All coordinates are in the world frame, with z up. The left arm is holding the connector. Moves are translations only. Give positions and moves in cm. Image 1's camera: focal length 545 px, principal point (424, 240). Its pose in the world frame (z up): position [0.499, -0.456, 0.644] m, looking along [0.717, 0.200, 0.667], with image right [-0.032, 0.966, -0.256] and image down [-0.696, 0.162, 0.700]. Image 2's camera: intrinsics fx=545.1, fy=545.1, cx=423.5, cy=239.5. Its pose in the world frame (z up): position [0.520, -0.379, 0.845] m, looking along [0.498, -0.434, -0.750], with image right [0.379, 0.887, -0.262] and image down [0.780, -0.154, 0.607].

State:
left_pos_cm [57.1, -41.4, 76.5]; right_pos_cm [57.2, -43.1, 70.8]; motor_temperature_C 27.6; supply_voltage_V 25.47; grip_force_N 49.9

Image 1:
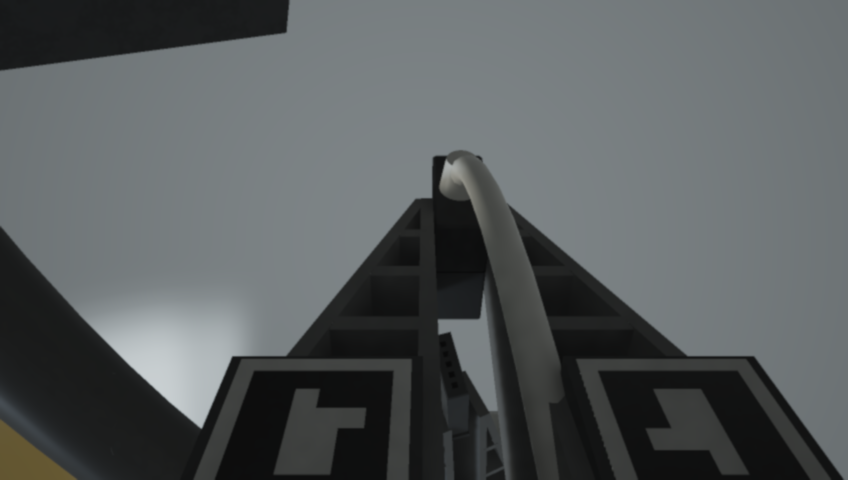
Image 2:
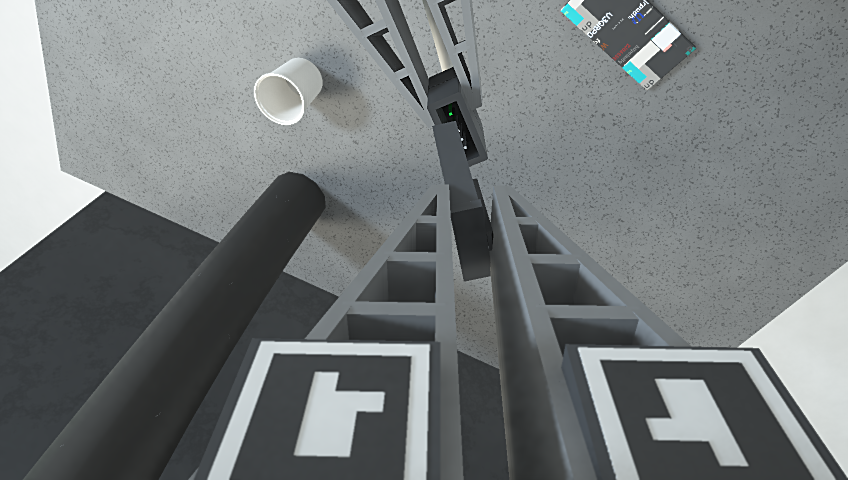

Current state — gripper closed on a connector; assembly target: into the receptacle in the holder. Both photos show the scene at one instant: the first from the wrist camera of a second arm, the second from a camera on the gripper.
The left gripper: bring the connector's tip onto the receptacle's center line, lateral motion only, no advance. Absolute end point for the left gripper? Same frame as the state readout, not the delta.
[57.6, -41.3, 76.5]

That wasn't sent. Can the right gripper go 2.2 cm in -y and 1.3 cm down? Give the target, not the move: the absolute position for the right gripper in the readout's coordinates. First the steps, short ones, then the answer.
Now at [57.2, -43.1, 70.8]
Move by [0.0, -2.2, -1.3]
x: 57.2 + 0.0 = 57.2
y: -43.1 - 2.2 = -45.3
z: 70.8 - 1.3 = 69.5
Answer: [57.2, -45.3, 69.5]
